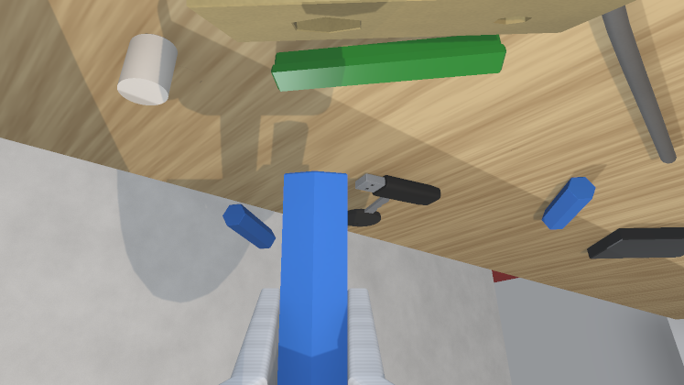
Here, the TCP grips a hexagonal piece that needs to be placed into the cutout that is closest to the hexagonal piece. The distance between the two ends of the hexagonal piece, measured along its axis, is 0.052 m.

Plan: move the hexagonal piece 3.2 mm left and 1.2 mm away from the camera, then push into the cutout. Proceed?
No. That move goes the wrong way. Swing the hexagonal piece's tail end 2° right and 14° away from the camera, pivoting on its tip. Shift the hexagonal piece 3.2 mm right and 1.2 mm away from the camera. Then slide it straight in.

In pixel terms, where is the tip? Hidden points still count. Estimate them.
(316, 175)

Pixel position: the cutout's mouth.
(327, 25)

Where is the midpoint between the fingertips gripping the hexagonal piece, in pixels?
(315, 324)

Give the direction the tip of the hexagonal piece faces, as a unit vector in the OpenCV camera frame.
[0.00, -0.97, 0.24]

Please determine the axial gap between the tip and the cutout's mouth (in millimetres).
32.7 mm

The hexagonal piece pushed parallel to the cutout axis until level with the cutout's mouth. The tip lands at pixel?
(312, 25)
